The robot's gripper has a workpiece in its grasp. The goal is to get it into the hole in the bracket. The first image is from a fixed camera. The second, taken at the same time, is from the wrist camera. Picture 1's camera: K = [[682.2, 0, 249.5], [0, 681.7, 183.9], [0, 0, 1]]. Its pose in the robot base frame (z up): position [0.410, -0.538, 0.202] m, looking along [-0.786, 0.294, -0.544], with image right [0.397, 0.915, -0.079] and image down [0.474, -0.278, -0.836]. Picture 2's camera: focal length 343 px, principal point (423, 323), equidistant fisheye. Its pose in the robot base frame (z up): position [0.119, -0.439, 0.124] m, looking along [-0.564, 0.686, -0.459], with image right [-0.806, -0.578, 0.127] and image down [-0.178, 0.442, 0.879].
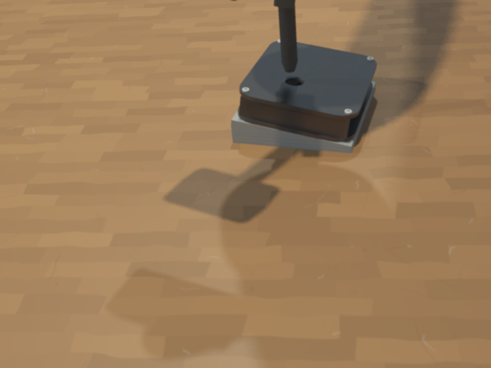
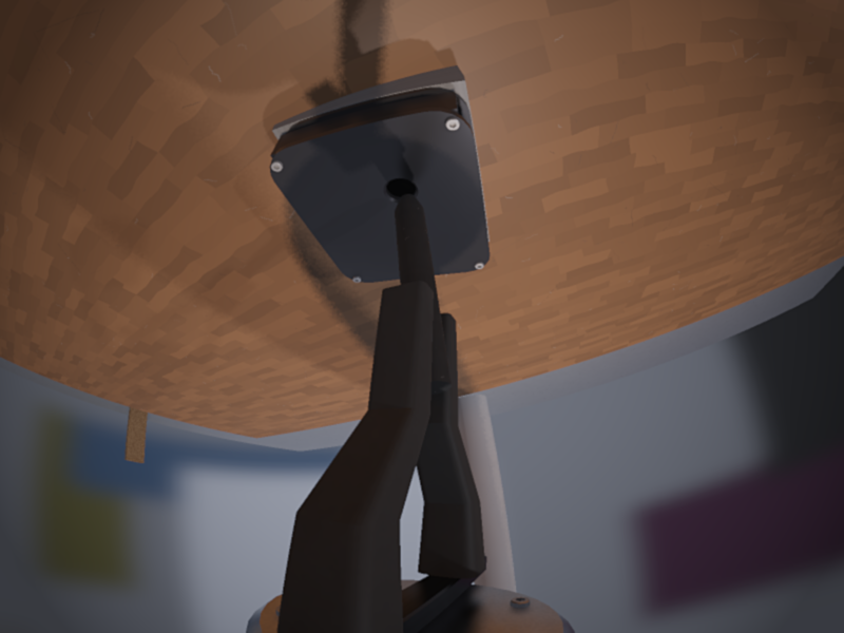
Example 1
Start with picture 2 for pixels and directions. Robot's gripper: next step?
Tilt the workpiece's tail end 7 deg left and 5 deg to the far side, pivoting on its tip. Move the workpiece 2.8 mm left and 1.6 mm to the far side. Then guide it straight in.
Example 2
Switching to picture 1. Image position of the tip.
(290, 70)
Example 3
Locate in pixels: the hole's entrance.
(294, 81)
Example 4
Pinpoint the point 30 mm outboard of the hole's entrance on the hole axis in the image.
(299, 34)
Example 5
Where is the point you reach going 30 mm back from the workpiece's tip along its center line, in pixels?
(287, 22)
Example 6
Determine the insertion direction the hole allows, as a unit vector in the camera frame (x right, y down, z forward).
[-0.07, 0.81, 0.58]
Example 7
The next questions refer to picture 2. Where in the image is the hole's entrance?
(400, 191)
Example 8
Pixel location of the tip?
(407, 201)
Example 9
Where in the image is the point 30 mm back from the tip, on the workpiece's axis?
(416, 267)
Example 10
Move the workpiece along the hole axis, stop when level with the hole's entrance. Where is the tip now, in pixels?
(408, 188)
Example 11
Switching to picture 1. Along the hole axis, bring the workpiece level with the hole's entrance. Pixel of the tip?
(288, 80)
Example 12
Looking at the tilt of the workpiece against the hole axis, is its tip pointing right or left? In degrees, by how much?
Right, 9 deg
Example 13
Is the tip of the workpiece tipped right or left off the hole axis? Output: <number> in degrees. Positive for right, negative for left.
+9
